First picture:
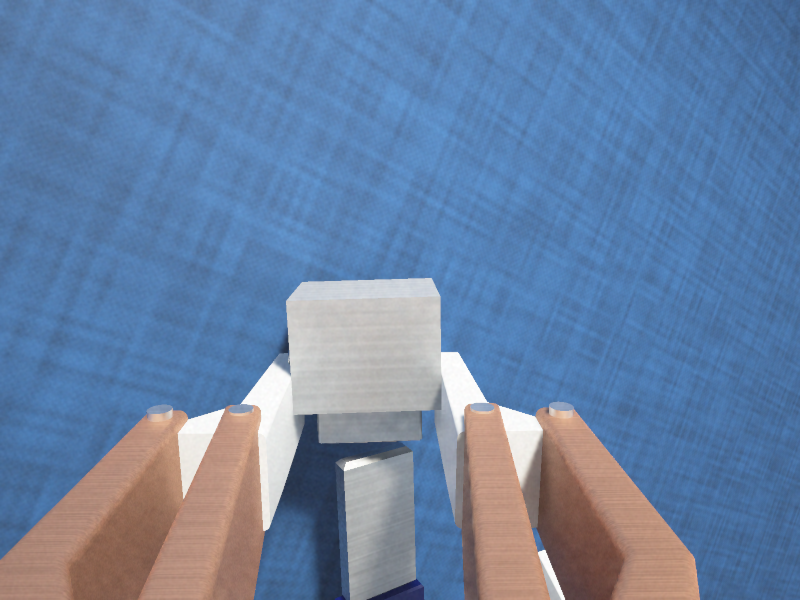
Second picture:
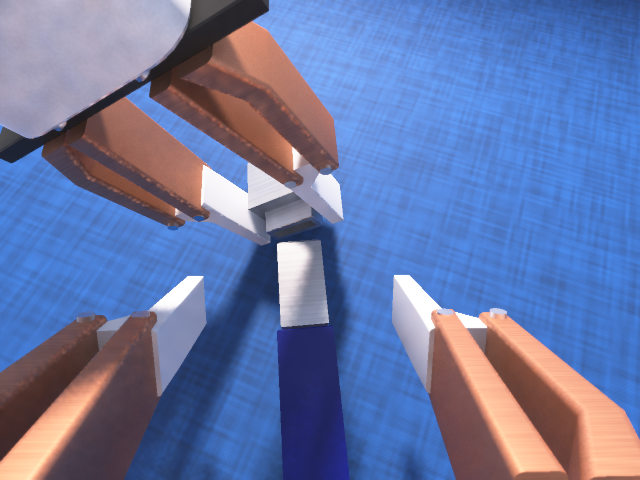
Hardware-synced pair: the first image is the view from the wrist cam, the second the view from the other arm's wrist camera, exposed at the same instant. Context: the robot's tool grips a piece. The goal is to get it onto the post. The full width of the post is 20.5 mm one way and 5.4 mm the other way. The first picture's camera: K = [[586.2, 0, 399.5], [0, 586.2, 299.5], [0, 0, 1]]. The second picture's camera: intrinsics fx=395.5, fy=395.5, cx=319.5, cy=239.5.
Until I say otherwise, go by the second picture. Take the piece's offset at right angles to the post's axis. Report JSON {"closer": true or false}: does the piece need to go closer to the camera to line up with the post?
{"closer": false}
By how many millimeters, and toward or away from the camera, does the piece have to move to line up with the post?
2 mm away from the camera.
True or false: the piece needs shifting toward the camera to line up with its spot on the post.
False
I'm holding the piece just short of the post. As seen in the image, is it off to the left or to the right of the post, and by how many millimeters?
To the left, 2 mm
